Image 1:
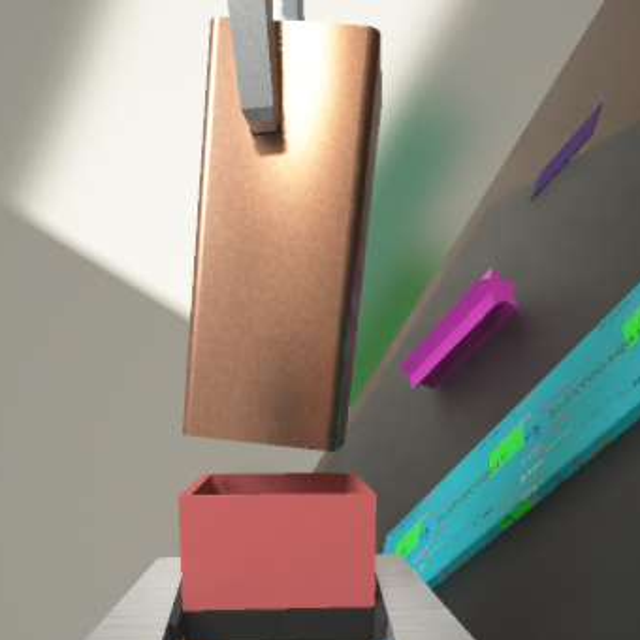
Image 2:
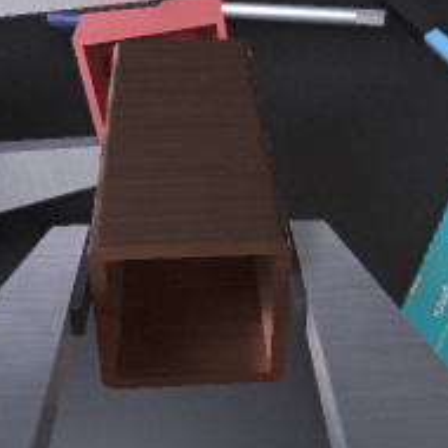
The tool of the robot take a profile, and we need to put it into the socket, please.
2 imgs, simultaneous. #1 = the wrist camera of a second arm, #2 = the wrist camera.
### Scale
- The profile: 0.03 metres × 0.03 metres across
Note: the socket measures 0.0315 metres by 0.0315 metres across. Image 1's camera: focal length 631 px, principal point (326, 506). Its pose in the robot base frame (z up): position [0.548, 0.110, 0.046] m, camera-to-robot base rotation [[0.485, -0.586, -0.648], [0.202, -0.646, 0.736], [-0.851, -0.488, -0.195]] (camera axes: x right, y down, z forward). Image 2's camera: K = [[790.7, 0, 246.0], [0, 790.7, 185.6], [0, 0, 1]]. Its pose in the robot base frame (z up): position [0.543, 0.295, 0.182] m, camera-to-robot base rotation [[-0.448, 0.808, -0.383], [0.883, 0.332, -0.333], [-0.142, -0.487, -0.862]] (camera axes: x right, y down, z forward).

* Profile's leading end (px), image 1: (270, 439)
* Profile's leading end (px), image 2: (183, 100)
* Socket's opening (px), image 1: (279, 482)

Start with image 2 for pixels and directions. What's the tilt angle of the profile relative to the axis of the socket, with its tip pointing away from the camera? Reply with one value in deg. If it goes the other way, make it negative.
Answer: -6

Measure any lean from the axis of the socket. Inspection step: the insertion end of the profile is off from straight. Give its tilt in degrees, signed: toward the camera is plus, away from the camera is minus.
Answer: 6°
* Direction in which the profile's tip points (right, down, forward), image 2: [-0.08, -0.56, 0.82]
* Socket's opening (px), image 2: (162, 96)
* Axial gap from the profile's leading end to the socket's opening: 8.6 mm
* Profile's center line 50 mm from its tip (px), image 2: (188, 233)
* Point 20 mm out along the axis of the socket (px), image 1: (277, 384)

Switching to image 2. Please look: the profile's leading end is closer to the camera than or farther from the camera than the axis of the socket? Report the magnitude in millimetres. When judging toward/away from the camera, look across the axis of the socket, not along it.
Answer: Closer, 2.8 mm

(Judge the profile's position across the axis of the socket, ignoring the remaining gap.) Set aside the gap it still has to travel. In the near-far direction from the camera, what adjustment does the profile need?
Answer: Move it farther from the camera.
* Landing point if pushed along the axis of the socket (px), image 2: (183, 86)

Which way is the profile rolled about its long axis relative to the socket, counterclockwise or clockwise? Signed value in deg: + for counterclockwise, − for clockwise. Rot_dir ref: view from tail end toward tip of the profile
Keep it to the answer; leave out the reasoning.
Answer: -9

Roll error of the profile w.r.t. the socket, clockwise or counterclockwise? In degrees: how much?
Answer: Clockwise, 9 deg

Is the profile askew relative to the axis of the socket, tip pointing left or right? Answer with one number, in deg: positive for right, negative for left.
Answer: -1
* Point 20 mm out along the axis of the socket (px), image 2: (160, 131)
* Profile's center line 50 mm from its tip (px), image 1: (293, 189)
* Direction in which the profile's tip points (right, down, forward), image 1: [-0.11, 0.98, 0.16]

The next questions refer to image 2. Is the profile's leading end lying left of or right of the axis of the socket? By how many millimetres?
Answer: Right, 4.9 mm
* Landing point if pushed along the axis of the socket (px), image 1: (271, 479)
